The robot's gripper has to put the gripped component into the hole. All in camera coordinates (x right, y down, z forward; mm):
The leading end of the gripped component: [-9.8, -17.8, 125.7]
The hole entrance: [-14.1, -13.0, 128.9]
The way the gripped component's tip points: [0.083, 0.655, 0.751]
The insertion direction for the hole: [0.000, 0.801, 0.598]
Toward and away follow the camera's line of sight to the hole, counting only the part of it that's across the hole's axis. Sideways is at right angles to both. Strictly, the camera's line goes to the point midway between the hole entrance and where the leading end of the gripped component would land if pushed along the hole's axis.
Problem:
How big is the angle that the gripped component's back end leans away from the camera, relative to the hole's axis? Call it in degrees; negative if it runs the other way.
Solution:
-11.6
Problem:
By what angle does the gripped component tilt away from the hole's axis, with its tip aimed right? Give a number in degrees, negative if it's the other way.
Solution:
6.0
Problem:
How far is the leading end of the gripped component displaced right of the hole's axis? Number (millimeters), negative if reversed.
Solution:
4
